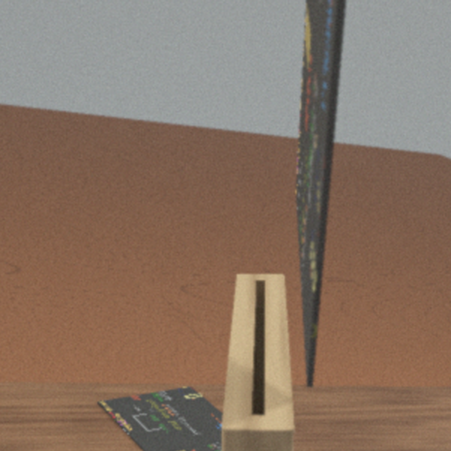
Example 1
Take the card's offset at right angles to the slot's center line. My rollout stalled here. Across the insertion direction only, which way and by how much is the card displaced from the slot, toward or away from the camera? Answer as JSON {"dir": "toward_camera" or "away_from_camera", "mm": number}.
{"dir": "away_from_camera", "mm": 4.2}
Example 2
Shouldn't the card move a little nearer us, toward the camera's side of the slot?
Yes
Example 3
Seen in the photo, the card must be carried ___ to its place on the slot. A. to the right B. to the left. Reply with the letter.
B
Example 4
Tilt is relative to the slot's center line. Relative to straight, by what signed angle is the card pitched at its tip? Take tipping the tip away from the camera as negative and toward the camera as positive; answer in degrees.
-17°
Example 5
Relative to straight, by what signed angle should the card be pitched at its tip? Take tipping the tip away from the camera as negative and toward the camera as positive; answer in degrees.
+17°
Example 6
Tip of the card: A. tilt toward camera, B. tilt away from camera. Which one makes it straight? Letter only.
A
